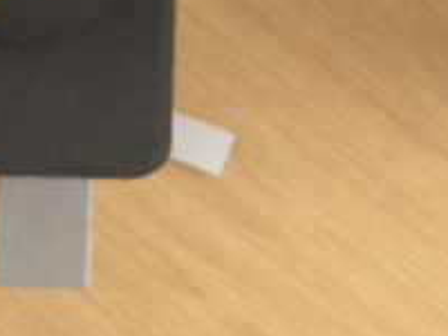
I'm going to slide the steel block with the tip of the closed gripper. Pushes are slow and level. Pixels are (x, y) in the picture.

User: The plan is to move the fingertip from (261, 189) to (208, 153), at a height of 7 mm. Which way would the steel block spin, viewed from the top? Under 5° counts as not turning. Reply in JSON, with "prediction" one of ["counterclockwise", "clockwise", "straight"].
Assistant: {"prediction": "straight"}
